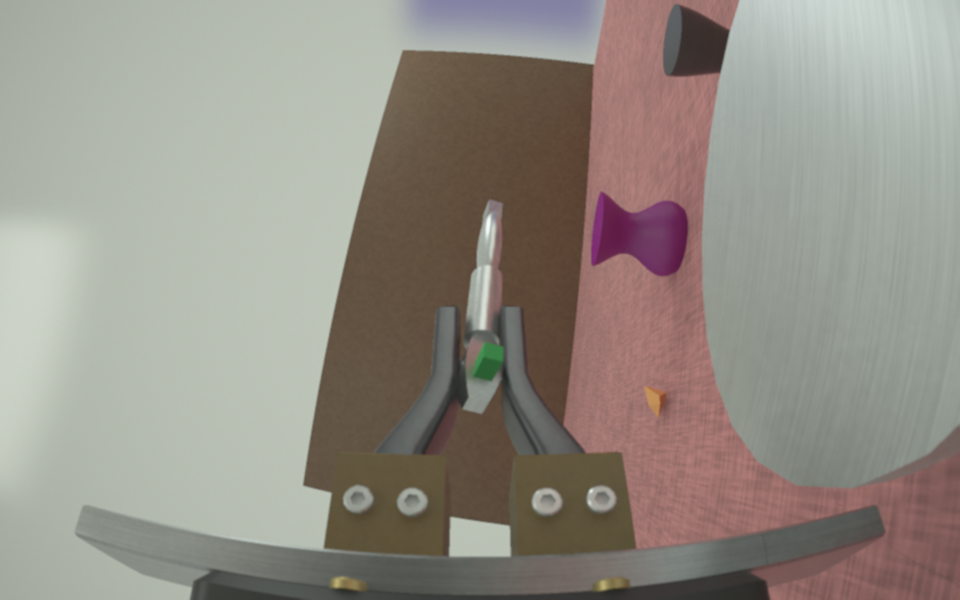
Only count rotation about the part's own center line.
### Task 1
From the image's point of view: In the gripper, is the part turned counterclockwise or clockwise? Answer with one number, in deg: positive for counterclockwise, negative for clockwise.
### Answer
-18
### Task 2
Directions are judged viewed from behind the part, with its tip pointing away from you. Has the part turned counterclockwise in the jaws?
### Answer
No
